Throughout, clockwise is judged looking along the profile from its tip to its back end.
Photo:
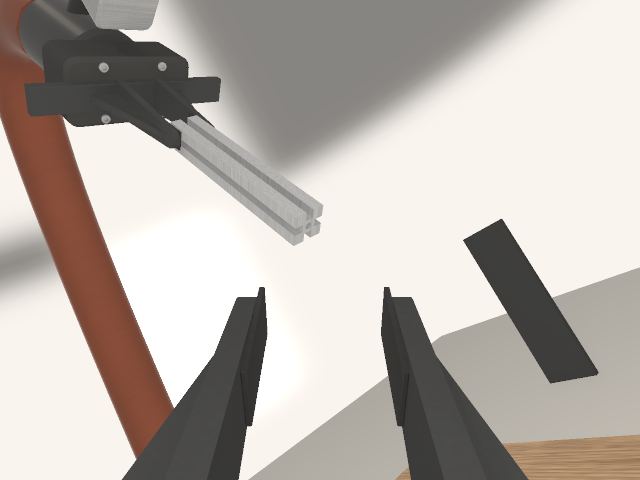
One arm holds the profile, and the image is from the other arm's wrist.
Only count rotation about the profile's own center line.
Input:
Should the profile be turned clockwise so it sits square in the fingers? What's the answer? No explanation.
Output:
Yes

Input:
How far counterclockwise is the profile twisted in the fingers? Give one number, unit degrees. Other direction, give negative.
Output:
8.3
